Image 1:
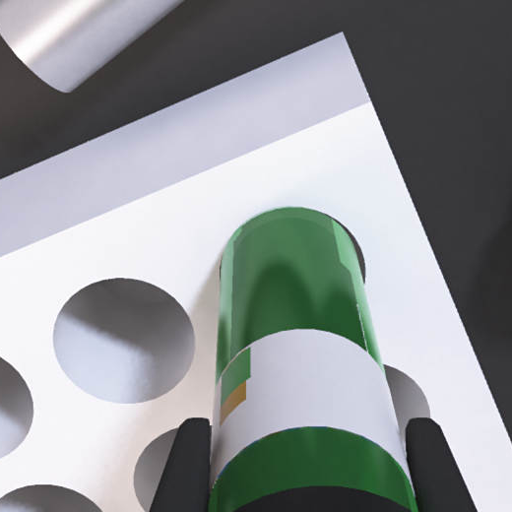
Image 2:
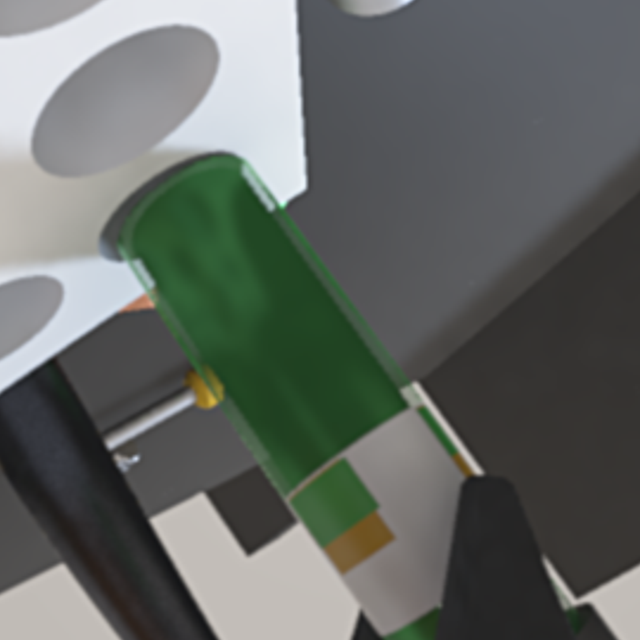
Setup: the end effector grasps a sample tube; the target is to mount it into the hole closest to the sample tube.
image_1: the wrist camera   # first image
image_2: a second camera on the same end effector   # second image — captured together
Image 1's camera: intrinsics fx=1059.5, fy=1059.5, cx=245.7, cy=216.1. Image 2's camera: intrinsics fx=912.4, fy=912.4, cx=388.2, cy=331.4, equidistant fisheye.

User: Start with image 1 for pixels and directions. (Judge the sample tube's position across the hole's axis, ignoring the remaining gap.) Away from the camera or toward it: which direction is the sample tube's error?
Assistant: Toward the camera.
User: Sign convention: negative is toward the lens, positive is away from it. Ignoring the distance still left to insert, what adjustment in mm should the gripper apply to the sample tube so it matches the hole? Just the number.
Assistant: 1.6
